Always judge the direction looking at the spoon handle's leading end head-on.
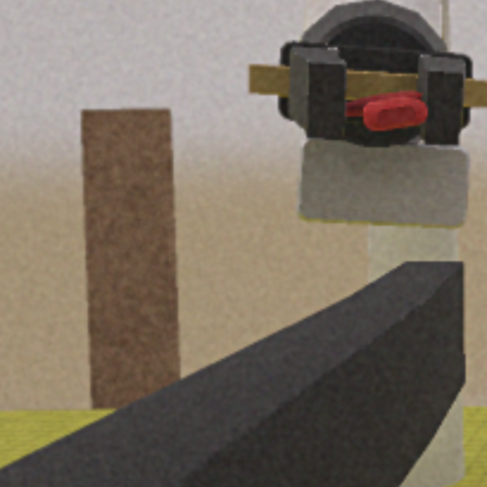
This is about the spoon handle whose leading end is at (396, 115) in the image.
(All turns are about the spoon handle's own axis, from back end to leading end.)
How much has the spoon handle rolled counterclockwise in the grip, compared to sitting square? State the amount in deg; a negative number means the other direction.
13

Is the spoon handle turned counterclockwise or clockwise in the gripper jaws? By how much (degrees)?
counterclockwise, 13°
